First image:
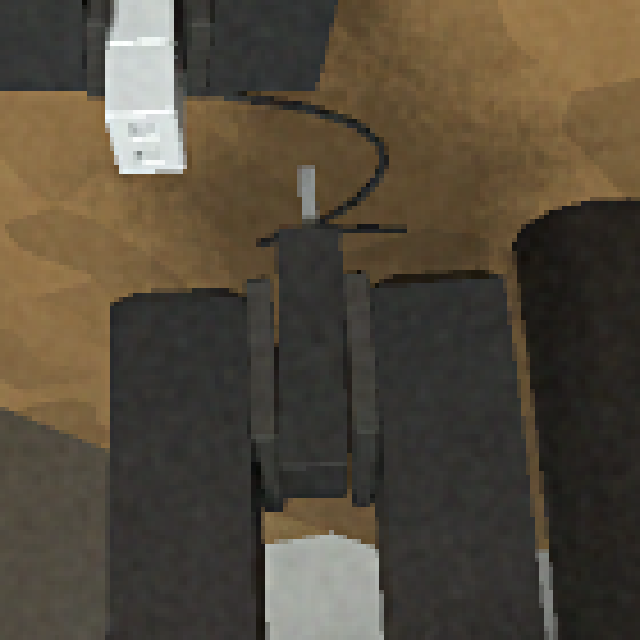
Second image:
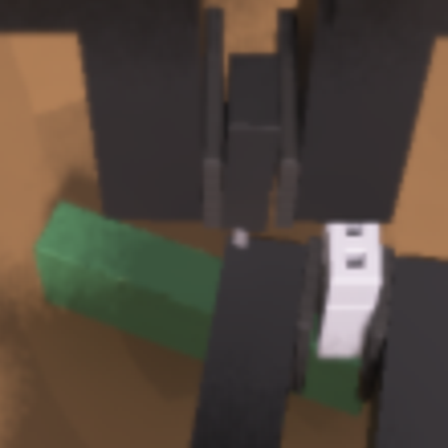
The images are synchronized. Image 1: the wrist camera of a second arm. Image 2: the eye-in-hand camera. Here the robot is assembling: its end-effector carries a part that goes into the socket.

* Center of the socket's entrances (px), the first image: (146, 145)
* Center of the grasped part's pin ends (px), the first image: (308, 181)
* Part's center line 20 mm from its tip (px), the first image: (312, 366)
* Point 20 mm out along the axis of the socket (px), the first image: (146, 319)
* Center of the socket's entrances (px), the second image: (354, 243)
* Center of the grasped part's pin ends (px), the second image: (240, 224)
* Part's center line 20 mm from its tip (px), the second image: (248, 144)
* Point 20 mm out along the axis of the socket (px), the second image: (369, 170)
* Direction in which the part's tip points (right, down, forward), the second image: [-0.04, 0.56, 0.83]
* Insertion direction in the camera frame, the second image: [-0.01, 0.54, 0.84]
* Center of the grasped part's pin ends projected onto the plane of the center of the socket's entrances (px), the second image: (239, 245)
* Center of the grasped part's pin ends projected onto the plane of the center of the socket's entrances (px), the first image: (304, 131)

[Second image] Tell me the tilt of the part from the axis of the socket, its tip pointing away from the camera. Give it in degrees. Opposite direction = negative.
-2

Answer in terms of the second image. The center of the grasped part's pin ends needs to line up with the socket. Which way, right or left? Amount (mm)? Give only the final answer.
Right, 16 mm

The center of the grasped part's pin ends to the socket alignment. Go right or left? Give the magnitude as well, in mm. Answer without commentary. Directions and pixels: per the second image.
Right, 16 mm

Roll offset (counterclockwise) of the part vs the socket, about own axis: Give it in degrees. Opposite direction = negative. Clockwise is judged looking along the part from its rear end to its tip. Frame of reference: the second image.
0

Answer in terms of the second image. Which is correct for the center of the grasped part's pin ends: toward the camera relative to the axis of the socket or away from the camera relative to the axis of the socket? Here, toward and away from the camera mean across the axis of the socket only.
Toward

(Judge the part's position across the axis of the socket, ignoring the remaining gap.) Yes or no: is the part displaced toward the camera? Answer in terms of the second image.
Yes
